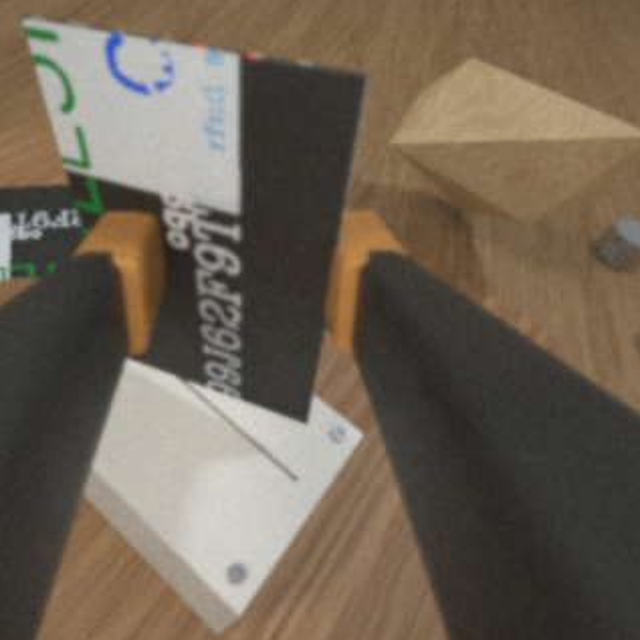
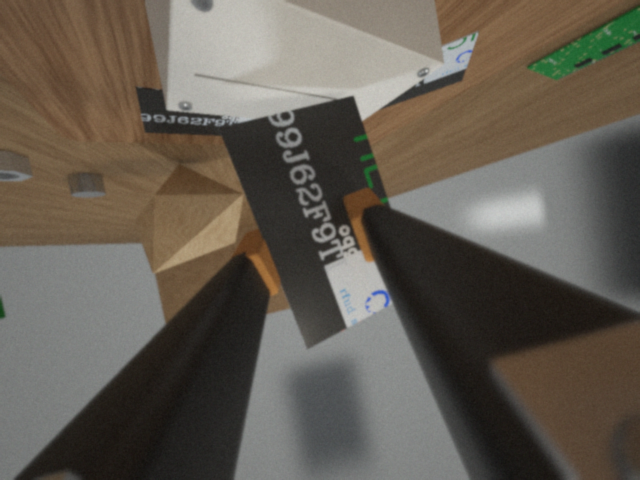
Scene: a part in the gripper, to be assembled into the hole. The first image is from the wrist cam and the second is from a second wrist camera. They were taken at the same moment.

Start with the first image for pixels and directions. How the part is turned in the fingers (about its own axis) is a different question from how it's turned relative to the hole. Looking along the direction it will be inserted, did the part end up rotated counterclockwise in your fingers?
No

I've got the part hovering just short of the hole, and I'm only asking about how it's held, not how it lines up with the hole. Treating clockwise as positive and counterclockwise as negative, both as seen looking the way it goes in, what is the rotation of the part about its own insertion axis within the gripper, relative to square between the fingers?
23°

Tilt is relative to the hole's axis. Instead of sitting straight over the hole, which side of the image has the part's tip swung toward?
Right

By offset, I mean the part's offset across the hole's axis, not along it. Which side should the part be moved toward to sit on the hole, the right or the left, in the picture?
right

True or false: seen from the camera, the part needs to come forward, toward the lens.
True

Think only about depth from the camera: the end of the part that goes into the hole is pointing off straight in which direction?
Toward the camera

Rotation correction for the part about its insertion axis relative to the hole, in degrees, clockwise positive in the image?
+16

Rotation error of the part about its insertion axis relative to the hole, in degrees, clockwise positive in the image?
-16
